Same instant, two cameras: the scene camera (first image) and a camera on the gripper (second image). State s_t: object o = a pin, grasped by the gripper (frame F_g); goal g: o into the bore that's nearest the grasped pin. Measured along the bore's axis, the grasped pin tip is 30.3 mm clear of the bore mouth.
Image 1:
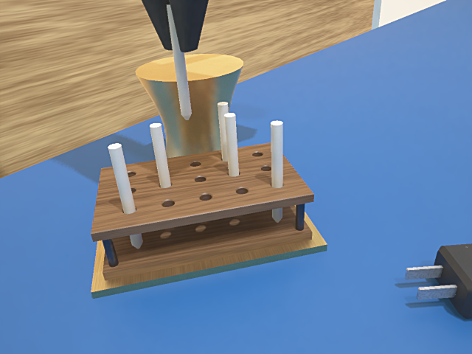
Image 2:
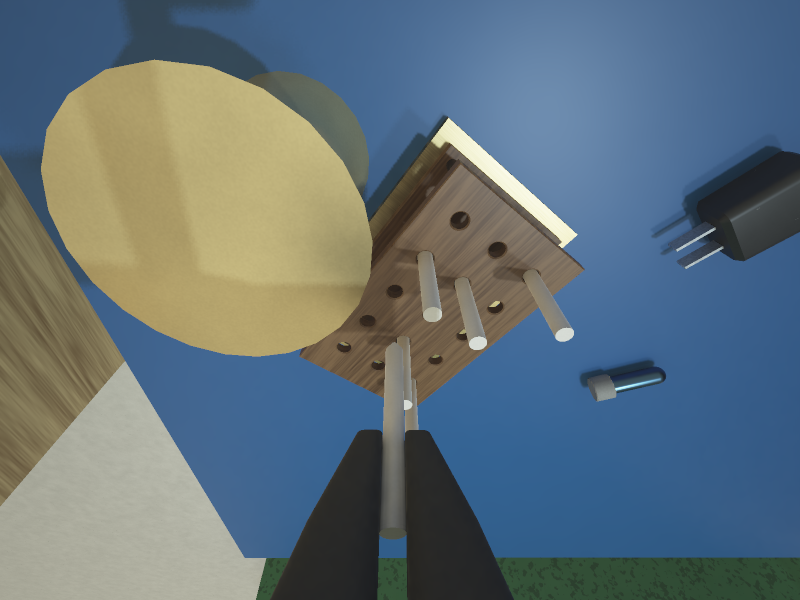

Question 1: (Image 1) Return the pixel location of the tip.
[187, 119]
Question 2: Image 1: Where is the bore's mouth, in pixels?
[195, 163]
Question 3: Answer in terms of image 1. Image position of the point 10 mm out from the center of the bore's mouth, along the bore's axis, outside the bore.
[193, 149]
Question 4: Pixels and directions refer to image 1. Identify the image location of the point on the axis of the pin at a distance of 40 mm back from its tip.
[178, 50]
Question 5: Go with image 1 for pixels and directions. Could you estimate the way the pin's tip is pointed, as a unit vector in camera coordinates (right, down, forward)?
[0.06, 0.87, 0.49]
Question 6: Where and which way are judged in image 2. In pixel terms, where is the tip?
[394, 343]
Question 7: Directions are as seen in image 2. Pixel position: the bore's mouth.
[394, 292]
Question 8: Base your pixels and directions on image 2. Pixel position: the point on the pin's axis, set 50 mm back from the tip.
[393, 478]
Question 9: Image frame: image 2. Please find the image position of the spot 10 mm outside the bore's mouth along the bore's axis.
[394, 306]
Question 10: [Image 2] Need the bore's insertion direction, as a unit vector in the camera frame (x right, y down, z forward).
[0.00, -0.58, 0.81]
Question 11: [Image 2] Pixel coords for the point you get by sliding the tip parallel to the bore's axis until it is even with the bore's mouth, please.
[394, 296]
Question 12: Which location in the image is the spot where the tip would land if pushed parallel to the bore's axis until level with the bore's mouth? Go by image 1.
[192, 165]
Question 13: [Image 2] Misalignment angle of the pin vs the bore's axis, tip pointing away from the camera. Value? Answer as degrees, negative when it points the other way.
0
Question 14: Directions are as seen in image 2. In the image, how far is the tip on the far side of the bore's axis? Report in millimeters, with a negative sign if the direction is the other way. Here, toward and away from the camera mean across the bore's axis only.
2
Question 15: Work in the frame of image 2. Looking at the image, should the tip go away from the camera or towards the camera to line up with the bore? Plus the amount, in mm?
towards, 2 mm
